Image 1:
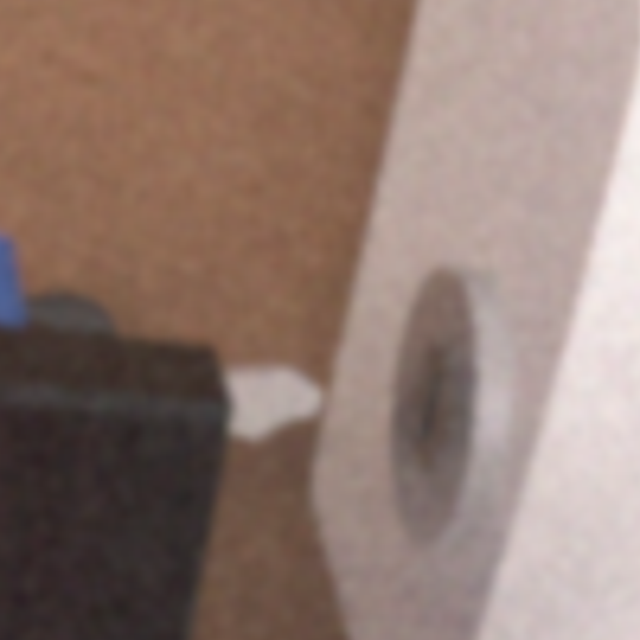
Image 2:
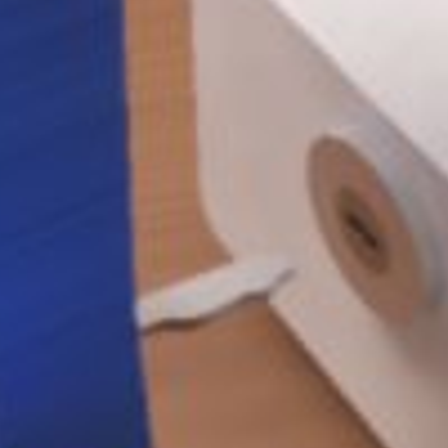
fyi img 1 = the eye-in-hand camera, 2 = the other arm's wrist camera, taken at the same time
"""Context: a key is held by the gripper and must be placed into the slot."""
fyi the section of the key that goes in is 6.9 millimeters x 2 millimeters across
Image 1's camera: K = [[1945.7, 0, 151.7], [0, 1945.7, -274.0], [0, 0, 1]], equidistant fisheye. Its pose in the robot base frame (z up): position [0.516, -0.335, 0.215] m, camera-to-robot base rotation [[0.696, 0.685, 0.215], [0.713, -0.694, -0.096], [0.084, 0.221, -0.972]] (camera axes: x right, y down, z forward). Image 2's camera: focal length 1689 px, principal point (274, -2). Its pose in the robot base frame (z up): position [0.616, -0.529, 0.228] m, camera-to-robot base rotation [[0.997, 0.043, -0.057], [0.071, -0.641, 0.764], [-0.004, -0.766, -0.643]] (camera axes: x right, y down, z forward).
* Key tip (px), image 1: (315, 398)
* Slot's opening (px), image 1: (431, 406)
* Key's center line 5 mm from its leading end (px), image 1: (265, 401)
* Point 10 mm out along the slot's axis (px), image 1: (329, 399)
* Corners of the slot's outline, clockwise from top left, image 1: (437, 369), (442, 380), (425, 443), (421, 431)
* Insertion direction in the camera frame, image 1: [0.98, 0.14, 0.12]
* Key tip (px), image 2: (290, 267)
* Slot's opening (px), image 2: (362, 231)
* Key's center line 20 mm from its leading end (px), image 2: (160, 317)
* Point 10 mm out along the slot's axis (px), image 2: (299, 262)
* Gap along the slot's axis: 11 mm
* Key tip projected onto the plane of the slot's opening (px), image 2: (362, 232)
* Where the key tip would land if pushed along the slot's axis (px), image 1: (431, 406)

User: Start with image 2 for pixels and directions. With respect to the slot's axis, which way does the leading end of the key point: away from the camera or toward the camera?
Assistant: Away

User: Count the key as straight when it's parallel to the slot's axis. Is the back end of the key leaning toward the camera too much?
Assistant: Yes

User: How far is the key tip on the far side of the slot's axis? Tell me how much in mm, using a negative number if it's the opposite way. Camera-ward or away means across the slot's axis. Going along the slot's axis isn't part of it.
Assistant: 0

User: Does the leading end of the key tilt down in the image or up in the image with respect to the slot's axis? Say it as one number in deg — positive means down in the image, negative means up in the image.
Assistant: +4

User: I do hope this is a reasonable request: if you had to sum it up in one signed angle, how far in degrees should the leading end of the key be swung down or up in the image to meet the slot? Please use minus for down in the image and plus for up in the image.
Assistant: +4°

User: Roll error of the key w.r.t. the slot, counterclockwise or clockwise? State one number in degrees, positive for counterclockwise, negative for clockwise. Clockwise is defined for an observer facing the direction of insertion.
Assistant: +8
